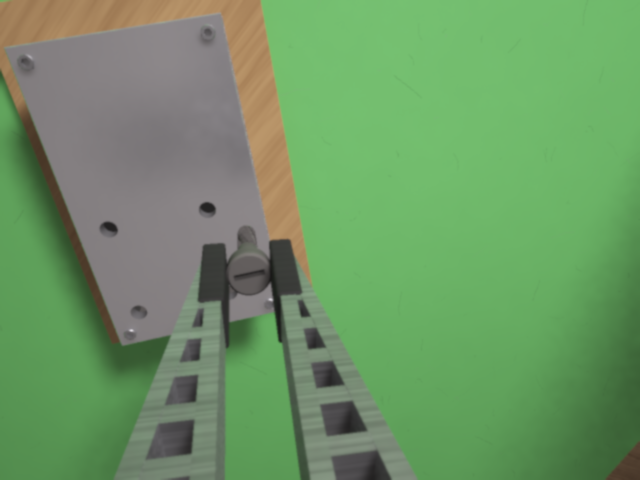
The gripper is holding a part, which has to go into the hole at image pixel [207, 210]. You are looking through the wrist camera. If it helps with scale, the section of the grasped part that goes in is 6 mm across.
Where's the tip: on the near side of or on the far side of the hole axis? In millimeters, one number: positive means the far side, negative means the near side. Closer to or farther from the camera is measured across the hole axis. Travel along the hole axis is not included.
-5
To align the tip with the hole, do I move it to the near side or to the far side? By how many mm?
far side, 5 mm
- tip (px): (246, 233)
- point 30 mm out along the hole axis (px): (203, 239)
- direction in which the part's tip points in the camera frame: [-0.16, -0.27, 0.95]
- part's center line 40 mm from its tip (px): (249, 274)
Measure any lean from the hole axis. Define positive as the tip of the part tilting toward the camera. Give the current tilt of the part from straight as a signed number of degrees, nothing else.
-7
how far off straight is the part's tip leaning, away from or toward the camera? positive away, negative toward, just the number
+7°
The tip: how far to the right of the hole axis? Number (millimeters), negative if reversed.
14
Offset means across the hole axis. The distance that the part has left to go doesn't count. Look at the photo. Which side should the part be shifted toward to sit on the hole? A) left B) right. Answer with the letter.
A
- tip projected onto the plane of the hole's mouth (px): (244, 200)
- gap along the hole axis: 35 mm
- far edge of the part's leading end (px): (246, 242)
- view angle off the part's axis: 15 degrees
